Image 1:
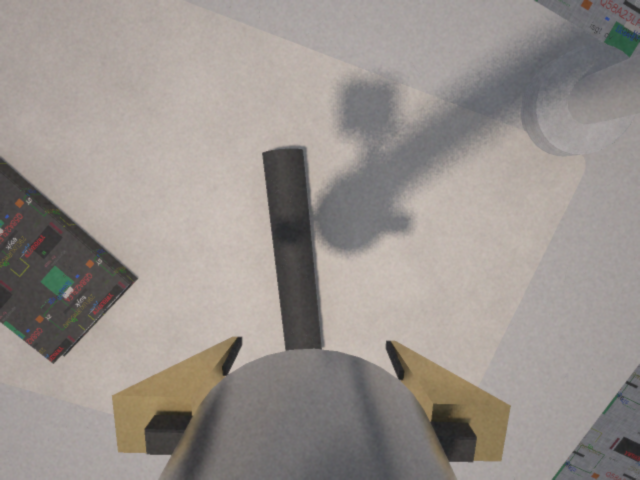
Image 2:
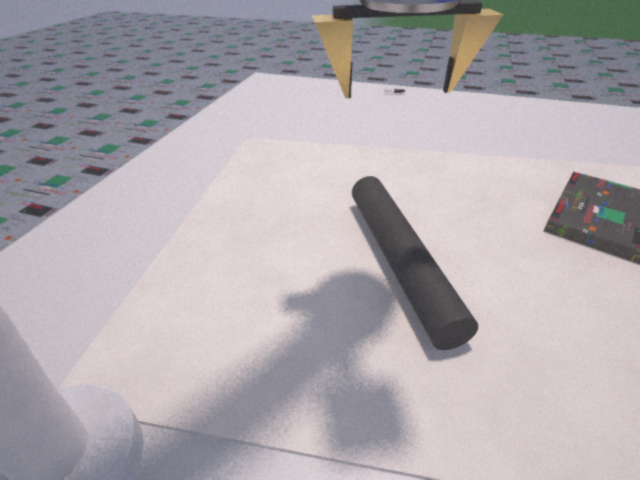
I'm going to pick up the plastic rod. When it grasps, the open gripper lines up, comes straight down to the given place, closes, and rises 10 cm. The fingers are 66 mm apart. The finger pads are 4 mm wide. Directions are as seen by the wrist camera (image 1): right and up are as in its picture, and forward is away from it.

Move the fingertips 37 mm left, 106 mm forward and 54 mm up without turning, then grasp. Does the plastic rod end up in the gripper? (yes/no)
no

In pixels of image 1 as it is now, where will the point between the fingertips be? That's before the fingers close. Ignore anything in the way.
(272, 232)
